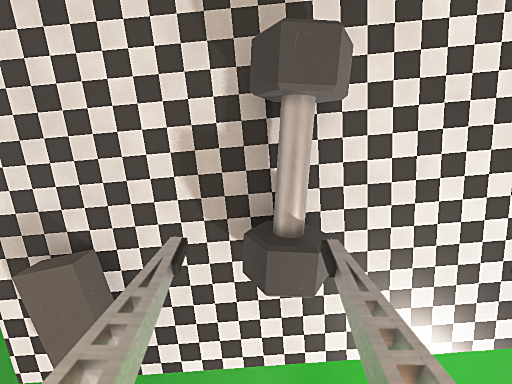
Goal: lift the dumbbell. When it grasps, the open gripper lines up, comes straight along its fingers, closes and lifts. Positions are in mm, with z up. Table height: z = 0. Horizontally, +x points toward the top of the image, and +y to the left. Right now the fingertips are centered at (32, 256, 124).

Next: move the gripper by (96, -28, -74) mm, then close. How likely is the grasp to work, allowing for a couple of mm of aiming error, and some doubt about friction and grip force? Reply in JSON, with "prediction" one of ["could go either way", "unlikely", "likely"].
{"prediction": "unlikely"}
